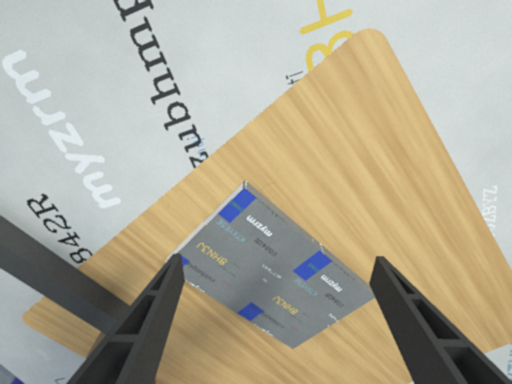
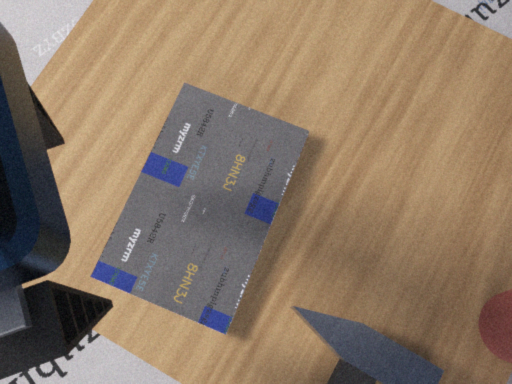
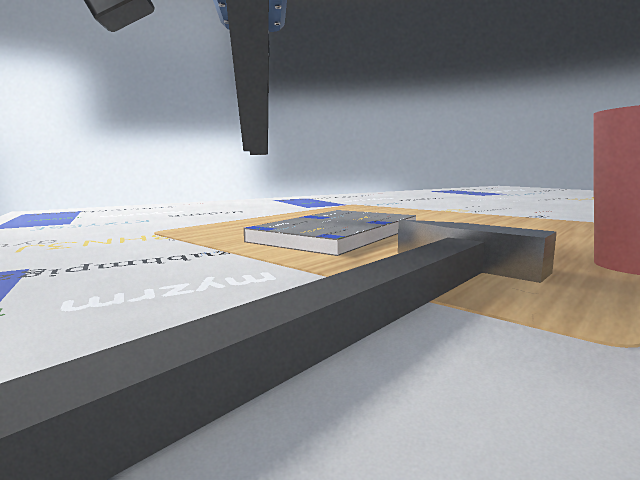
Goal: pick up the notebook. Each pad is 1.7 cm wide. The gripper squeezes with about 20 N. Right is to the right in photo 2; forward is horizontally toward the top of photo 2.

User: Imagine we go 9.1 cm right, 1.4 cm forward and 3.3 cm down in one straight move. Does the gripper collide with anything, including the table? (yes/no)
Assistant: no
